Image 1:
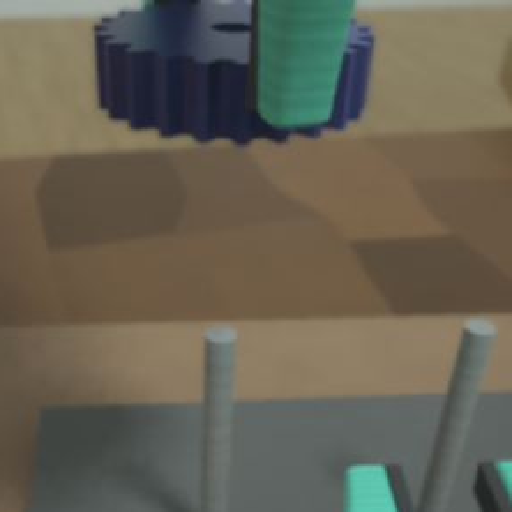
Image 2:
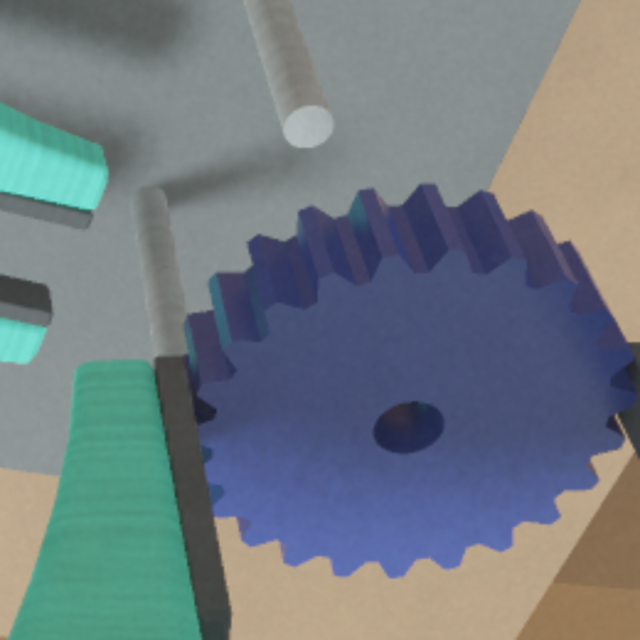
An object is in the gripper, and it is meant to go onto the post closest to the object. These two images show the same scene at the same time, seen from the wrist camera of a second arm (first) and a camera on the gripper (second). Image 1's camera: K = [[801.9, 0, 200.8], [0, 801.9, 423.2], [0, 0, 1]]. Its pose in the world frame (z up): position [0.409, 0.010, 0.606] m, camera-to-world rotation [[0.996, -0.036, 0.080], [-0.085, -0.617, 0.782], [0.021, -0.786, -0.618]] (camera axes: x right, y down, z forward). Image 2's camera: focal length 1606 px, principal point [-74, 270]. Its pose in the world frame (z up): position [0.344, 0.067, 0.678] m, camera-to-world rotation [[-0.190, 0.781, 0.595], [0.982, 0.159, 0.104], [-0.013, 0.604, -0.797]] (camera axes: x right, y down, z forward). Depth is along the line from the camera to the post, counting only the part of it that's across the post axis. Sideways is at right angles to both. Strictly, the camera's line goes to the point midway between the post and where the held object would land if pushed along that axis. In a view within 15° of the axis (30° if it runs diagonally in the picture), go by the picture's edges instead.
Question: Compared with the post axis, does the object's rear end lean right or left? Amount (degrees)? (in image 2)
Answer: 0°

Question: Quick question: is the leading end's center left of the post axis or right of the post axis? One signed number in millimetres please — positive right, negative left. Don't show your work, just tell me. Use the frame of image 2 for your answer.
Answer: 0.0
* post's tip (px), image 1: [220, 334]
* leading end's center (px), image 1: [230, 100]
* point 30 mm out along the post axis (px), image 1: [228, 149]
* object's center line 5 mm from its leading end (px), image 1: [232, 60]
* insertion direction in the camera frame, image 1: [-0.02, 0.79, 0.62]
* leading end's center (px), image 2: [384, 356]
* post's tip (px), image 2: [308, 127]
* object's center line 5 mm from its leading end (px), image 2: [397, 395]
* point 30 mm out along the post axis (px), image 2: [368, 308]
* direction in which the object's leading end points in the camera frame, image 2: [0.01, -0.60, 0.80]
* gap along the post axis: 36.6 mm
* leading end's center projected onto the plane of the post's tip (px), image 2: [308, 127]
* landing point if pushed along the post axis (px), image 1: [220, 334]
